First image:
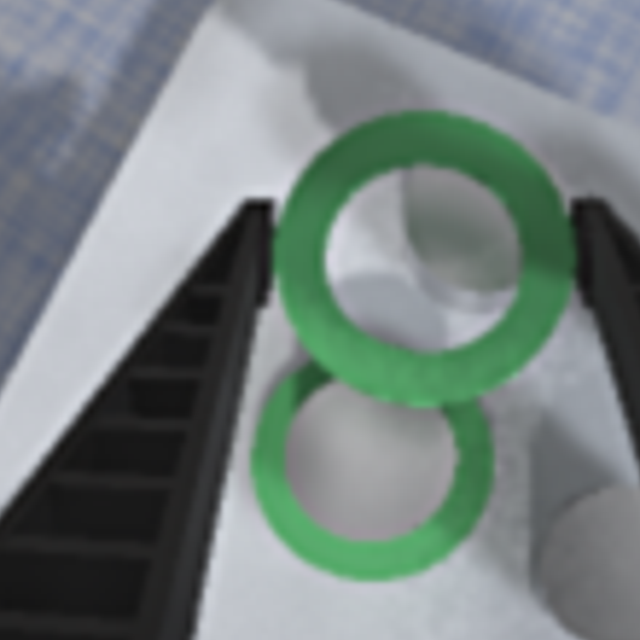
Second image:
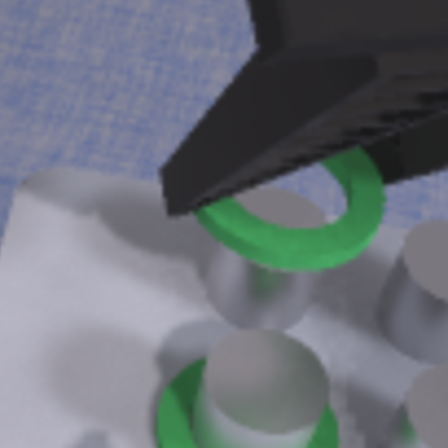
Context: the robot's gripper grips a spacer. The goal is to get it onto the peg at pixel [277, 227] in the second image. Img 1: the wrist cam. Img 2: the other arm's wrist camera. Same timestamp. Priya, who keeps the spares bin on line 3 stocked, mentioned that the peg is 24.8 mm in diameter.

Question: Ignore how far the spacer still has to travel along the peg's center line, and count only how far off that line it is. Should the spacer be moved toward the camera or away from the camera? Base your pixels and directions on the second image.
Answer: away from the camera
